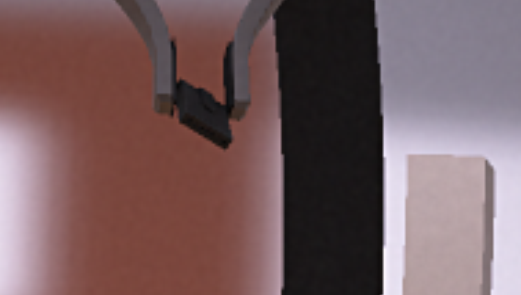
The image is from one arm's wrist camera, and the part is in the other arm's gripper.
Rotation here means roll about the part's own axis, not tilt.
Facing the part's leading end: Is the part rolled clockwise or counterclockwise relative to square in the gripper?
clockwise
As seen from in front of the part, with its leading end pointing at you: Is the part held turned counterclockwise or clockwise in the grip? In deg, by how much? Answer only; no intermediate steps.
clockwise, 30 deg
